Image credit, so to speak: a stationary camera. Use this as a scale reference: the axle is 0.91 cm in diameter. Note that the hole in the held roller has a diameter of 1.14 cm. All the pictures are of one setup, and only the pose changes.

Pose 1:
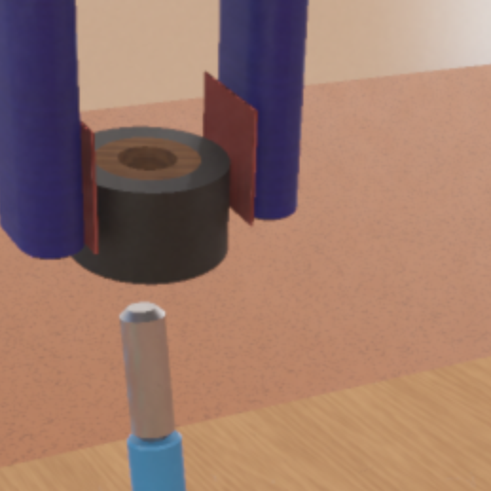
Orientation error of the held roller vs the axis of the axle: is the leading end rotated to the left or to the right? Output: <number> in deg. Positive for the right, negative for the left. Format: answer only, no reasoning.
-4
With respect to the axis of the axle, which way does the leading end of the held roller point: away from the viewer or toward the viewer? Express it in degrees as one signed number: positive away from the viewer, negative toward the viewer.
11
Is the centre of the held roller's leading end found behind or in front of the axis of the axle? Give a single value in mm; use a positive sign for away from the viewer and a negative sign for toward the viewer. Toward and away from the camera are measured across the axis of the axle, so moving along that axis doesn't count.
6
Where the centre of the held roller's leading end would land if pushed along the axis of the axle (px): (152, 296)

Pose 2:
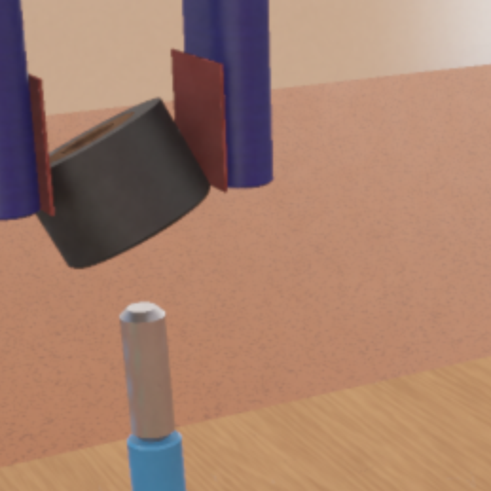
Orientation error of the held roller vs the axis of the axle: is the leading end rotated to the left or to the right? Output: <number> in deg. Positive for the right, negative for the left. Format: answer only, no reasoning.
26
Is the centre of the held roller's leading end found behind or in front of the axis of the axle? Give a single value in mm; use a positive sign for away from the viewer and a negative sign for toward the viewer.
-1
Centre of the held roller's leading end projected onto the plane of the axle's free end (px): (149, 308)

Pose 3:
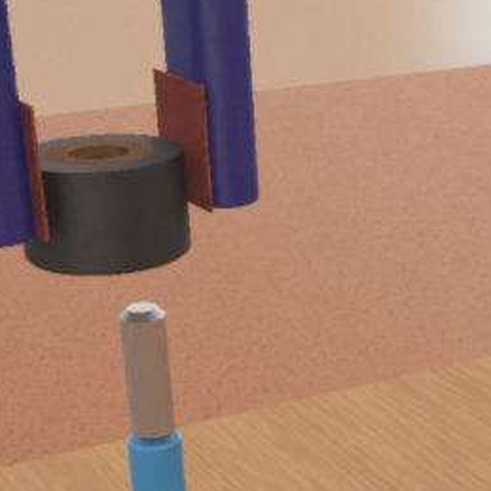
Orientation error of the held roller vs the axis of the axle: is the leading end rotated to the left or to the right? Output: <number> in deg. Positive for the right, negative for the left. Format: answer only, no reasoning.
0
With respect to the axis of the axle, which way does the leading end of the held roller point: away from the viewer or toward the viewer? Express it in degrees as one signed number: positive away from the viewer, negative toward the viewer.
0
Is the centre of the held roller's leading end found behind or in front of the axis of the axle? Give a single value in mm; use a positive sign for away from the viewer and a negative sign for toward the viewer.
-2
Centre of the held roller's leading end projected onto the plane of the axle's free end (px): (115, 312)
